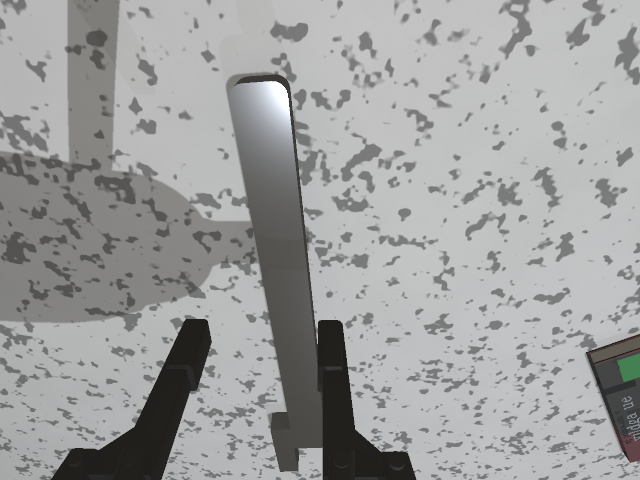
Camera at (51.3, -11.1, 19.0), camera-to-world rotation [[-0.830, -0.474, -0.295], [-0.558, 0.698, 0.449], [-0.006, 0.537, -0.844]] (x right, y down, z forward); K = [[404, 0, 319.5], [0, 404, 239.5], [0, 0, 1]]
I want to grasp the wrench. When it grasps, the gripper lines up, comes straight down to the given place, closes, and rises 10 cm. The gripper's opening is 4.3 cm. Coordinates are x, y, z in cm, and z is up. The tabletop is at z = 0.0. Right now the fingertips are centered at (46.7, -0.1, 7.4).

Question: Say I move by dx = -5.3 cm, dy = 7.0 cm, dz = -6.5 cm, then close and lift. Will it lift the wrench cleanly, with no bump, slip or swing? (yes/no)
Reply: yes
